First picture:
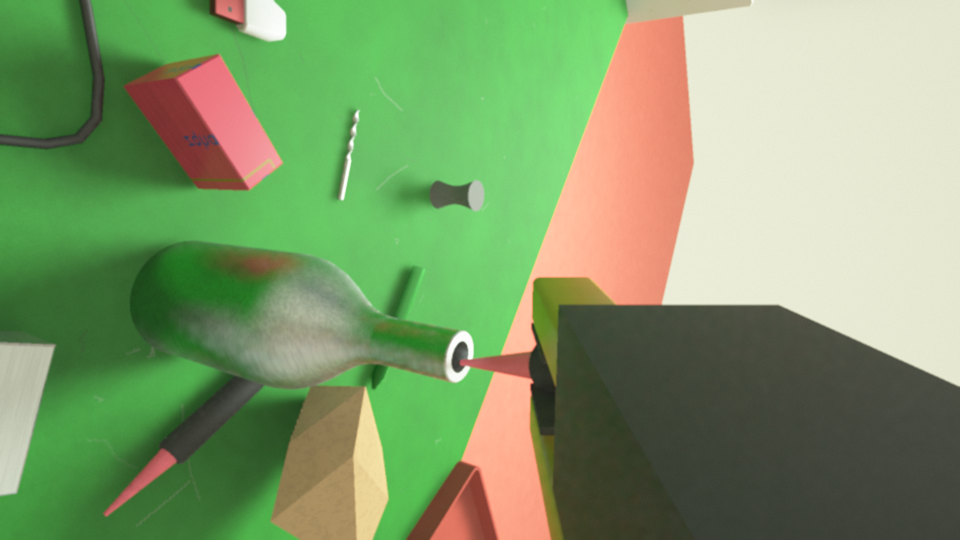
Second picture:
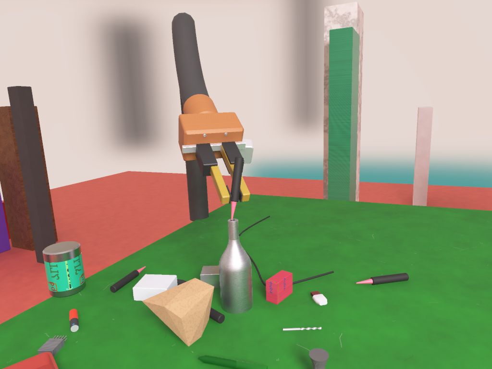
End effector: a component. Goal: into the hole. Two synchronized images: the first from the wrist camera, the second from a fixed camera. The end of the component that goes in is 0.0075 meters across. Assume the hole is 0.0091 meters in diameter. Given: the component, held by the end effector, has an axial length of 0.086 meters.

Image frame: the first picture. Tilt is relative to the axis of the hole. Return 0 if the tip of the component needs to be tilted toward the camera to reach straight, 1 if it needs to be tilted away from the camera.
0
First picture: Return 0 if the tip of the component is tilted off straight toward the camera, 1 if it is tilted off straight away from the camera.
1
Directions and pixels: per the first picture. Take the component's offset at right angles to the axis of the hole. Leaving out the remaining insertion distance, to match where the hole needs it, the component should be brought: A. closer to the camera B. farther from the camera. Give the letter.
A
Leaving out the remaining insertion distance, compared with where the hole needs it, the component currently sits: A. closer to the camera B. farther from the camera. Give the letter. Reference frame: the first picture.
B
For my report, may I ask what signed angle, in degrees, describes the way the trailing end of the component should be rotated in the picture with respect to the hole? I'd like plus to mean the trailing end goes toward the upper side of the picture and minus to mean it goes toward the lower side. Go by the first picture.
-8°
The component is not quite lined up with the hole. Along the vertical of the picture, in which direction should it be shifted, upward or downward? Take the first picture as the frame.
Upward
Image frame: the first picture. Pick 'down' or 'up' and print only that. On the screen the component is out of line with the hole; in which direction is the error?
down
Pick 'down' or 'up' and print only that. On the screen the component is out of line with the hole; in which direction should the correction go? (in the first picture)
up
